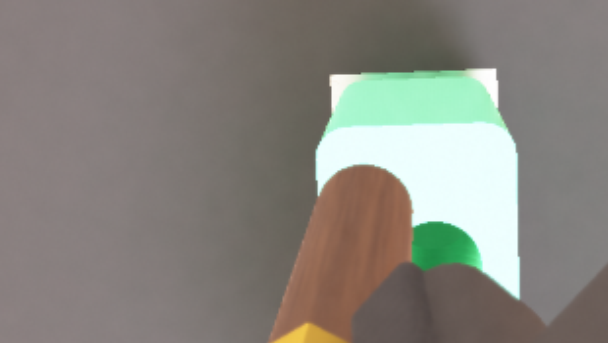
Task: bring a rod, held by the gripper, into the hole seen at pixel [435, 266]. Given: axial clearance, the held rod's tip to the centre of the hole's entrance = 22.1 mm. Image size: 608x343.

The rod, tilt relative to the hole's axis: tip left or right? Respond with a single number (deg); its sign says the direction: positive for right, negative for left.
1
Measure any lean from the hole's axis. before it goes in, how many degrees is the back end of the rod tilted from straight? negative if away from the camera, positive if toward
-3°
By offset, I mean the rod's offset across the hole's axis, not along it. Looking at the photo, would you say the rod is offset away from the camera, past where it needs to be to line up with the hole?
No
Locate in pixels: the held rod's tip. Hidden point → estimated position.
(365, 207)
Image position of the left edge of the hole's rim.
(389, 264)
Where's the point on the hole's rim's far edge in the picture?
(434, 310)
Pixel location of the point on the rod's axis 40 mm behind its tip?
(345, 314)
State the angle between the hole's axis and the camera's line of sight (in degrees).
18°
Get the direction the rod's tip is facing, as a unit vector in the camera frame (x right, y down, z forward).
[0.11, -0.21, 0.97]
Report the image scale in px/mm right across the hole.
6.0
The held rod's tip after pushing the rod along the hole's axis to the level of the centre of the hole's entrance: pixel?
(370, 174)
